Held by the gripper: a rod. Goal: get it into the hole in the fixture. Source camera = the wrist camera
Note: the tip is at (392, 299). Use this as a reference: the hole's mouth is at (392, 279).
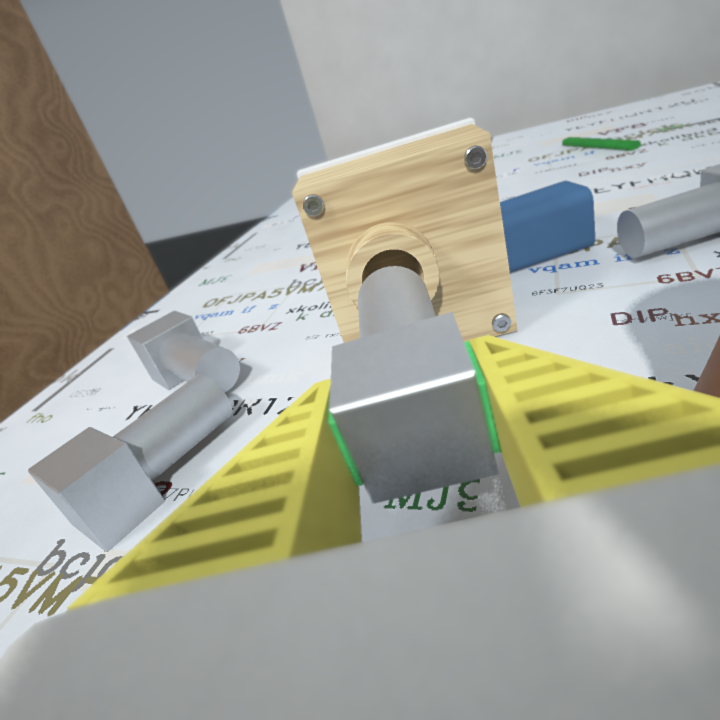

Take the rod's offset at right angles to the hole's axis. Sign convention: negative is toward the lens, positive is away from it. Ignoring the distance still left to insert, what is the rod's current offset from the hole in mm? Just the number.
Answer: -4.5
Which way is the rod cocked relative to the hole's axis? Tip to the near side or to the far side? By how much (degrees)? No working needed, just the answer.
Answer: 3° to the near side
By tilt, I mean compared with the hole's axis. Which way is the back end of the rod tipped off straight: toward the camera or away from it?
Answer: The back end is tipped away from the camera.
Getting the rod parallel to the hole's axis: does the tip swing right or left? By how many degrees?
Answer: 1° right
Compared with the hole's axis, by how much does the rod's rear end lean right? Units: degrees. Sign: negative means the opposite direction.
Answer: 1
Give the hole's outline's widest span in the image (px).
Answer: 62
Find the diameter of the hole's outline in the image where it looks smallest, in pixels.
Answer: 58
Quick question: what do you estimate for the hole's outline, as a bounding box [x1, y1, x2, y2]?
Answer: [361, 249, 423, 307]
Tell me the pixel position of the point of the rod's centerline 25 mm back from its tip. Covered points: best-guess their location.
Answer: (401, 347)
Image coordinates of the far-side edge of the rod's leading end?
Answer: (397, 329)
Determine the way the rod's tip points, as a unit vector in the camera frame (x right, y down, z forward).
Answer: [-0.03, -0.55, 0.83]
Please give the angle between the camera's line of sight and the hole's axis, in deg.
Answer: 22
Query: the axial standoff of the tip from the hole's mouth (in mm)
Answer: 25.6
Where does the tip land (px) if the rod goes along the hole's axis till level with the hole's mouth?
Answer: (388, 266)
